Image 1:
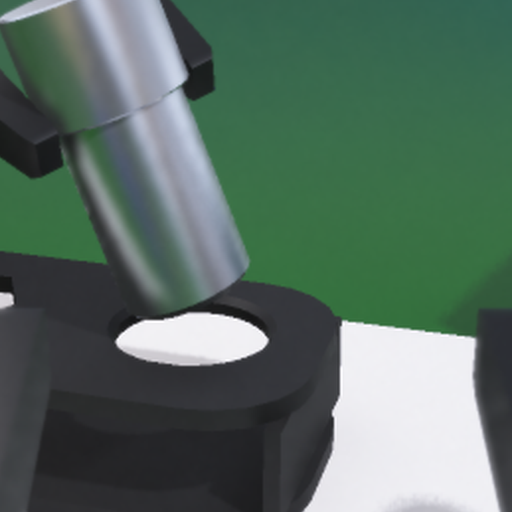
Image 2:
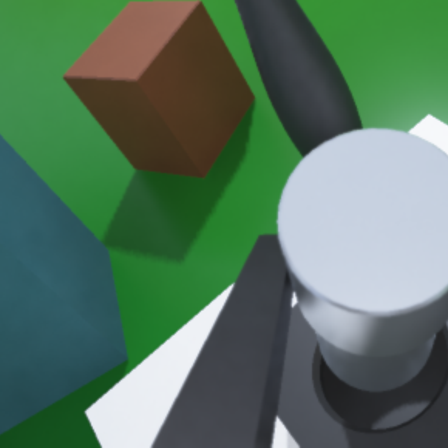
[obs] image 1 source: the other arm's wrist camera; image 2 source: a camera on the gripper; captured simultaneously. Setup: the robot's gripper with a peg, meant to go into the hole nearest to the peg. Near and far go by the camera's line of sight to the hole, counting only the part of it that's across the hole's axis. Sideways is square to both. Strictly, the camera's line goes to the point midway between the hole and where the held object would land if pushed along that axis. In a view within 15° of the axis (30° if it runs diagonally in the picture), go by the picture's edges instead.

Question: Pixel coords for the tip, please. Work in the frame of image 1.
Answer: x=191, y=291

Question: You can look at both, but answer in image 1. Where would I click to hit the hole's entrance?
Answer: x=192, y=326

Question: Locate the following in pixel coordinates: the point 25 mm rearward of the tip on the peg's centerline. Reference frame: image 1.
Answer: x=144, y=174

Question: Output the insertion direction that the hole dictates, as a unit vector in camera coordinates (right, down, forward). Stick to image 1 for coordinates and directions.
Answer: [-0.01, 0.98, 0.19]

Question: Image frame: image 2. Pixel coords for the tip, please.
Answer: x=375, y=331

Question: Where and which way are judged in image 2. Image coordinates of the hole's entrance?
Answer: x=380, y=356

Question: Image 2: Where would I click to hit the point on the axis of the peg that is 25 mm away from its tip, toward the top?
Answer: x=376, y=294

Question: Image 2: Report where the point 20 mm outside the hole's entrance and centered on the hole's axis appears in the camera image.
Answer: x=354, y=311

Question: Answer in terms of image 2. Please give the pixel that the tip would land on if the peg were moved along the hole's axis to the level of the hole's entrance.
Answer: x=385, y=348

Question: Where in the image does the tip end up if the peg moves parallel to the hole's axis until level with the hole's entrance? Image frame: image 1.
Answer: x=191, y=331

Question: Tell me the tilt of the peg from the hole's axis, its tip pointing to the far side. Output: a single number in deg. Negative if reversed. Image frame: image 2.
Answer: 19.9

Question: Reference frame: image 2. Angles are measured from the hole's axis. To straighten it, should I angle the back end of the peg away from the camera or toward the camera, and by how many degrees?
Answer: Away from the camera, 19.9 degrees

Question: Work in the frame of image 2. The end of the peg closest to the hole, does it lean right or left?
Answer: It leans left.

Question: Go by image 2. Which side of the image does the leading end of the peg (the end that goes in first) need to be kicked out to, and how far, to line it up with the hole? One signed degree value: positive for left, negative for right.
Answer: -7.9°

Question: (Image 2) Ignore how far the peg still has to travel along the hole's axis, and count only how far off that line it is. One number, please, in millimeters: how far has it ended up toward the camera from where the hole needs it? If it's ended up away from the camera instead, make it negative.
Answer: -1 mm

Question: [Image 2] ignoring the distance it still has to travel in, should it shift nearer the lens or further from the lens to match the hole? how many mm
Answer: nearer the lens, 1 mm
